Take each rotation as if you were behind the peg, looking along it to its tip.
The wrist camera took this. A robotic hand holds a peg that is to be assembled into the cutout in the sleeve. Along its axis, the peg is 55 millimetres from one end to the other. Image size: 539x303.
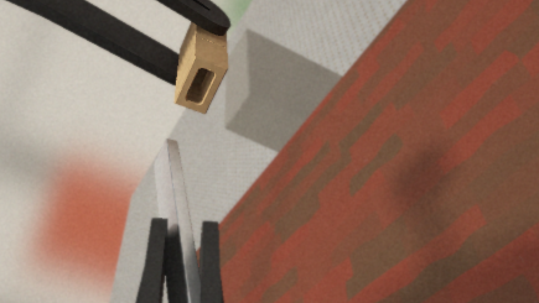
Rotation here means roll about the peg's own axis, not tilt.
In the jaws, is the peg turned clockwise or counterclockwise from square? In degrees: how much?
20 deg clockwise

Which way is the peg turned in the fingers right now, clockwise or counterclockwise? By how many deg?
20 deg clockwise
